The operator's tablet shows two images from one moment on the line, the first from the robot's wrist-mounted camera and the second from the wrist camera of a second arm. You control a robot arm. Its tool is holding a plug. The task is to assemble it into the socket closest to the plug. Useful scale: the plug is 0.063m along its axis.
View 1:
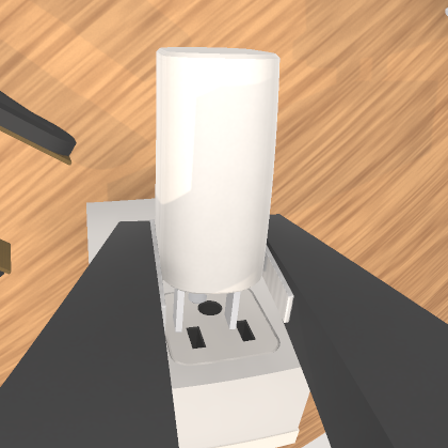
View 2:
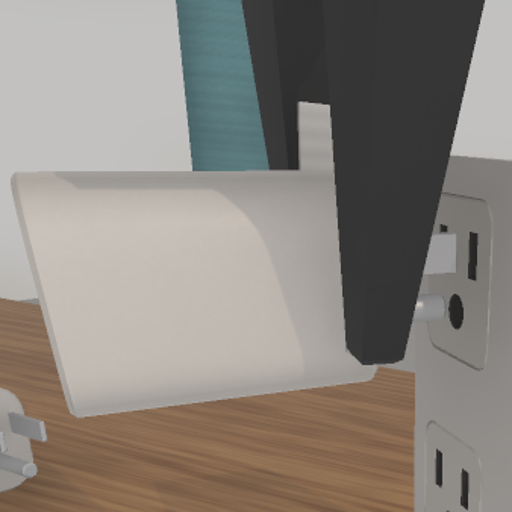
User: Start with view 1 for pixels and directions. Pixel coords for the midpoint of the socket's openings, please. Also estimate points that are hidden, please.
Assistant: [215, 321]

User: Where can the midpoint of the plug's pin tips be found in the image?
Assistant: [200, 312]

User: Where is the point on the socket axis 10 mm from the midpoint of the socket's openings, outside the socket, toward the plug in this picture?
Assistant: [218, 290]

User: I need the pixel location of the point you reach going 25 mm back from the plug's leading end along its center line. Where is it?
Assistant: [207, 220]

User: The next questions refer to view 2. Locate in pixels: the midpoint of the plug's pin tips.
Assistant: [442, 273]

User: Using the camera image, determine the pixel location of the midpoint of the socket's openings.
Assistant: [456, 280]

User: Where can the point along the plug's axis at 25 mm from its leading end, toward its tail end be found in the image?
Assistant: [302, 283]

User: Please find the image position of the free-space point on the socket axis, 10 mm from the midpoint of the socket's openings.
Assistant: [407, 280]

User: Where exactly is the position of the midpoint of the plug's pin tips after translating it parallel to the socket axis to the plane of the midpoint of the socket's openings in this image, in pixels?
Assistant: [468, 273]

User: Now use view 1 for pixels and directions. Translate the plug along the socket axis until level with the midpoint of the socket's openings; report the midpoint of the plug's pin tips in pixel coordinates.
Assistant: [199, 328]

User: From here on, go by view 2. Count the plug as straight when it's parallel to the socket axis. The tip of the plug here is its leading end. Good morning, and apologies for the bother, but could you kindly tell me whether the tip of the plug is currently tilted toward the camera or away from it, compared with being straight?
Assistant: Toward

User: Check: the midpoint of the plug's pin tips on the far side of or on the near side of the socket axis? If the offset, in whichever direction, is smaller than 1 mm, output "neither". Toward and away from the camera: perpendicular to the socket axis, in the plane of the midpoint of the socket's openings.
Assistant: Near side

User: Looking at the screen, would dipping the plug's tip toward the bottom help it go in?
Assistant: Yes

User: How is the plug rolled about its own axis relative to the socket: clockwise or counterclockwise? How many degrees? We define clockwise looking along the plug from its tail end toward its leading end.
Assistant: 5.0° clockwise

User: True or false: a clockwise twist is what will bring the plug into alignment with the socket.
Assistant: False

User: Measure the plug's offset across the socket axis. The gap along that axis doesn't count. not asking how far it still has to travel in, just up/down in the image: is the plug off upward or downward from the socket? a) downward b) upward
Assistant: b

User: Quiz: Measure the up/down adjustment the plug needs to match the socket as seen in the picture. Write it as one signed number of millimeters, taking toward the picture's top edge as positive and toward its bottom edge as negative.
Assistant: -1.2 mm
